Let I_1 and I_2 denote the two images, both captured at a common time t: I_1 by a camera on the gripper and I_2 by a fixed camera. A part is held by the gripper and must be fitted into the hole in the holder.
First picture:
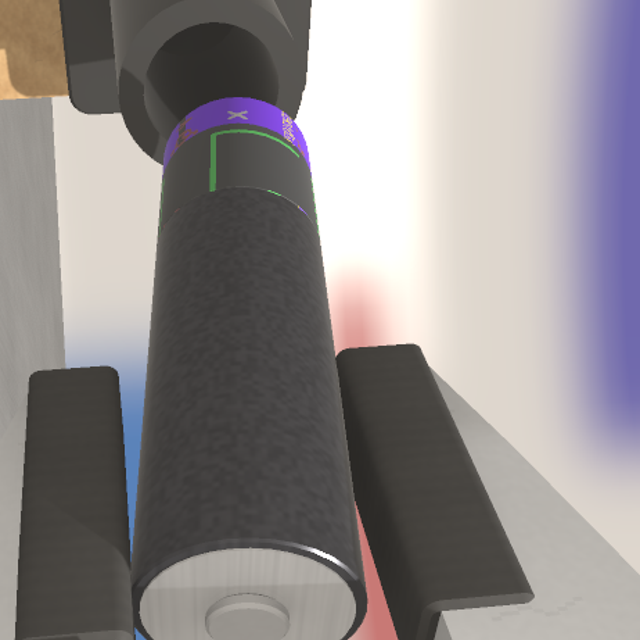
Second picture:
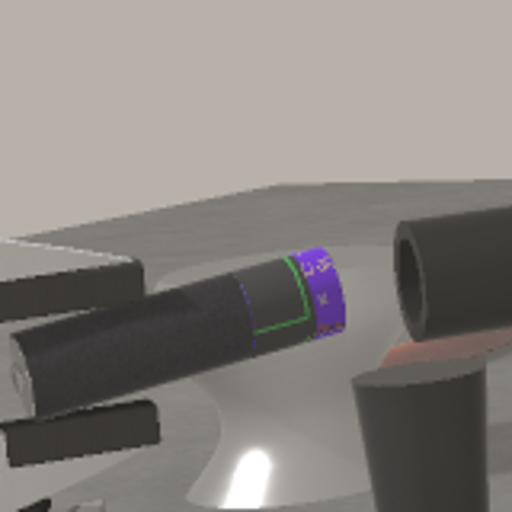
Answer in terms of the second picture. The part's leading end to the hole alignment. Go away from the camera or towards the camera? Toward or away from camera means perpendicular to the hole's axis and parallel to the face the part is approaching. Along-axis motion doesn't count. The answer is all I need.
Away

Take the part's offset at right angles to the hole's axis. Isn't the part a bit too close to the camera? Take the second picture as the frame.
Yes

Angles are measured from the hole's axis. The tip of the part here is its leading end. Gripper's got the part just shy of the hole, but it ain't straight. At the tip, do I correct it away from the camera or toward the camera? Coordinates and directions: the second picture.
Toward

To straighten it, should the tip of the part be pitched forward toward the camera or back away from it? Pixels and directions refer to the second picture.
The tip should be pitched forward toward the camera.

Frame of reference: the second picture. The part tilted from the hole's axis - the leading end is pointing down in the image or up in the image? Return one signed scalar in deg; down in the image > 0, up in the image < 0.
-7

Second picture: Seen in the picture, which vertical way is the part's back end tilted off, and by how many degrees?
Down, 7°
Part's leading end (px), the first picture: [236, 163]
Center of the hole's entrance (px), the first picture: [211, 91]
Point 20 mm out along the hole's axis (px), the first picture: [229, 157]
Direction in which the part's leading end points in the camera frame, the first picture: [0.02, -0.70, 0.71]
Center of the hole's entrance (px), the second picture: [409, 281]
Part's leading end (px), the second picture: [331, 289]
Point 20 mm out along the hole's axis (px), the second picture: [316, 295]
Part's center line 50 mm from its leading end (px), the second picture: [95, 356]
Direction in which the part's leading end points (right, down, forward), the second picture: [0.87, -0.21, 0.44]
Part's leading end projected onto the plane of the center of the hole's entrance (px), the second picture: [411, 277]
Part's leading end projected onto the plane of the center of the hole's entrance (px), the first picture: [219, 106]
